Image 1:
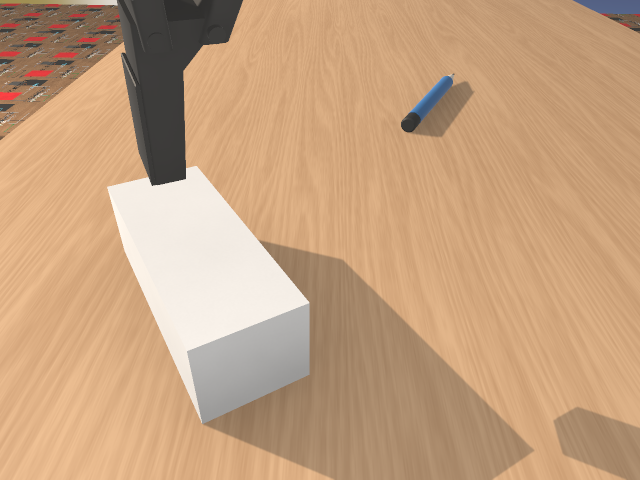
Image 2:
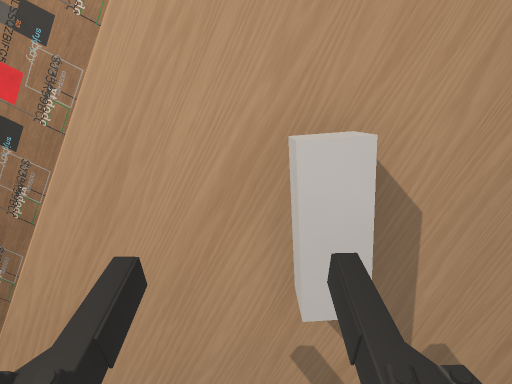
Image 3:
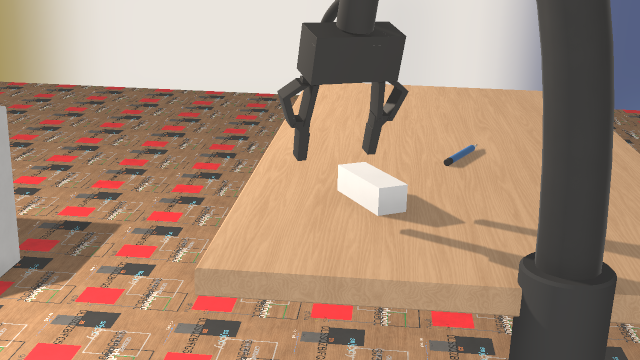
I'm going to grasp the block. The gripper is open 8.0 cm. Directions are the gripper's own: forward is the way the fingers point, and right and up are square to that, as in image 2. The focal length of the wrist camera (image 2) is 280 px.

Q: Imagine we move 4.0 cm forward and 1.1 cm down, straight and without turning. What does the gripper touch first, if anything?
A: The block

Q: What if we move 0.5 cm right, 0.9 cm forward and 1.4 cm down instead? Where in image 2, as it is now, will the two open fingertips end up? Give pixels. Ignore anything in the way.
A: (167, 277) and (332, 274)

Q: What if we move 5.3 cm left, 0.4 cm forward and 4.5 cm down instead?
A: (65, 328) and (217, 326)
